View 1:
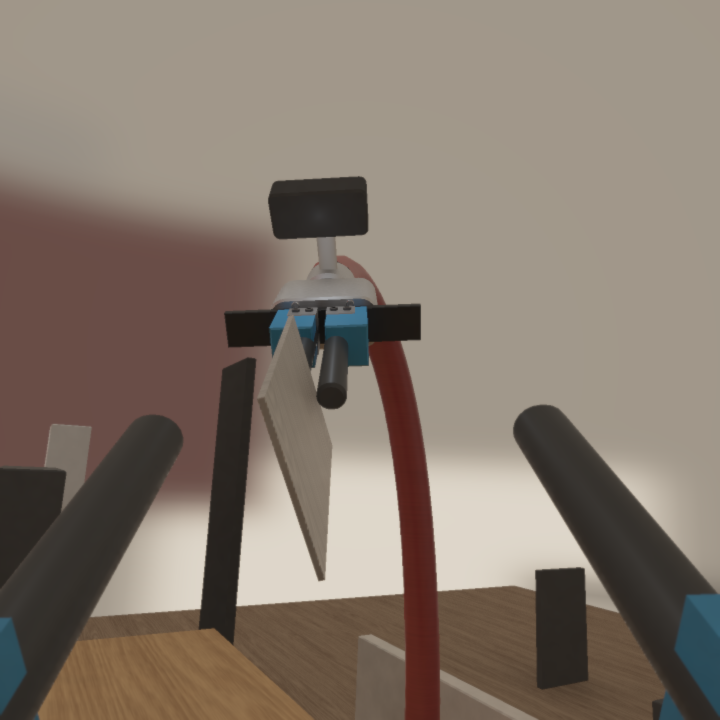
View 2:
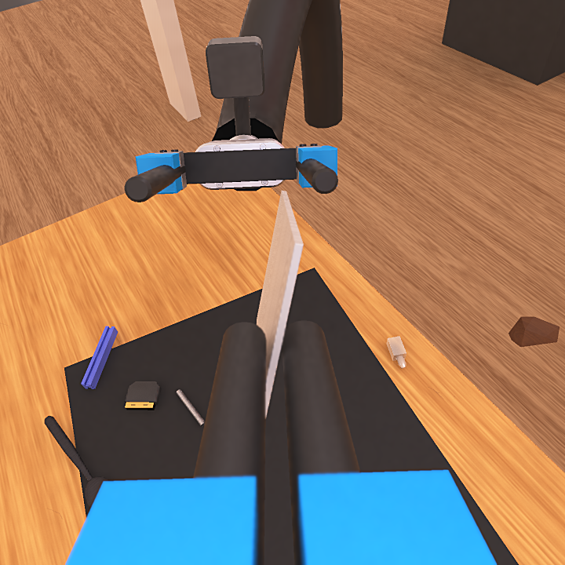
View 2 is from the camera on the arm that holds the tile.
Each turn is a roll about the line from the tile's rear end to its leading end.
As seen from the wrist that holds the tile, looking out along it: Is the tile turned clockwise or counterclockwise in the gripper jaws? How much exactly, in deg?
clockwise, 12°
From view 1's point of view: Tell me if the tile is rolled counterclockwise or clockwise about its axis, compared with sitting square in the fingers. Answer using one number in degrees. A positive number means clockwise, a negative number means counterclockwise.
-12
